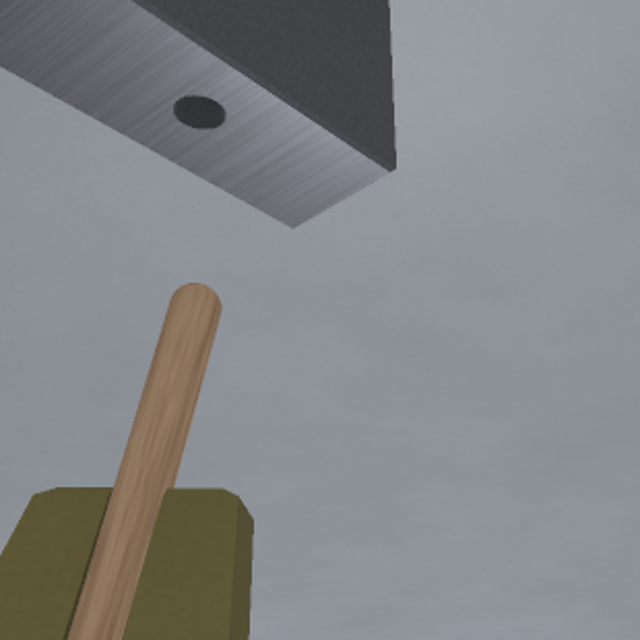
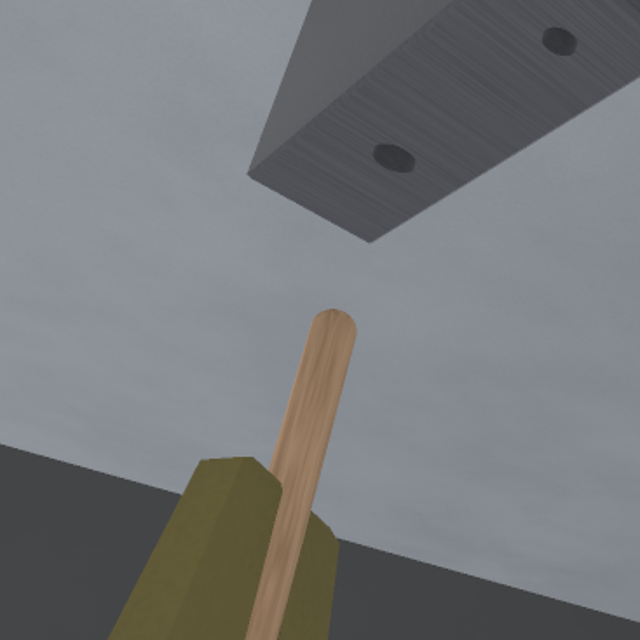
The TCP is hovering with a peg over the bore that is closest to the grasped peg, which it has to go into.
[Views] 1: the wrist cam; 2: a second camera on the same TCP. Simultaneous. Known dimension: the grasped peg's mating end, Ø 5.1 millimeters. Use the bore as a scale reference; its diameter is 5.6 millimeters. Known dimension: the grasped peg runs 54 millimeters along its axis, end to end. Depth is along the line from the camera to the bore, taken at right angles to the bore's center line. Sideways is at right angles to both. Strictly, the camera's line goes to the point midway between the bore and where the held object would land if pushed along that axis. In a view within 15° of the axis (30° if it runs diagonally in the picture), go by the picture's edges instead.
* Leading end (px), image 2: (338, 314)
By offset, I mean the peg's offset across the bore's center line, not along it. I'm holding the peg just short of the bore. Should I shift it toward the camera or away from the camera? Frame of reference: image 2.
I should shift it toward the camera.
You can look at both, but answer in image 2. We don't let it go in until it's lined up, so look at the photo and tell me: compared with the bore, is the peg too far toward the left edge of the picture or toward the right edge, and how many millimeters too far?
Toward the left edge, 0.9 mm
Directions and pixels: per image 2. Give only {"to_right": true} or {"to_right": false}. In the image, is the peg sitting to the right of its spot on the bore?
{"to_right": false}
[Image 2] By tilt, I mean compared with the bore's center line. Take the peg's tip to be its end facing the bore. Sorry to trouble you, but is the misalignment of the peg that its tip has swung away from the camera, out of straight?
Yes
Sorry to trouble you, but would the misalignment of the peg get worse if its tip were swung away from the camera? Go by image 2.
Yes
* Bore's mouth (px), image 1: (199, 112)
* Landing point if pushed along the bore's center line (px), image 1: (208, 120)
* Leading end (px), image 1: (201, 288)
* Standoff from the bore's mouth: 22.6 mm
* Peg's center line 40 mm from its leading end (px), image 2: (250, 631)
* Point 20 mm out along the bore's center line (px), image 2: (352, 293)
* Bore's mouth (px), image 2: (394, 158)
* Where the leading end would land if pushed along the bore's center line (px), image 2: (386, 160)
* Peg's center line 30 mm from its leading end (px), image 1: (128, 541)
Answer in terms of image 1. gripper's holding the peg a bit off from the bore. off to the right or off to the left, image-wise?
to the right
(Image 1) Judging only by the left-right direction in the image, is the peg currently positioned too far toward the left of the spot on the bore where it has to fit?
No
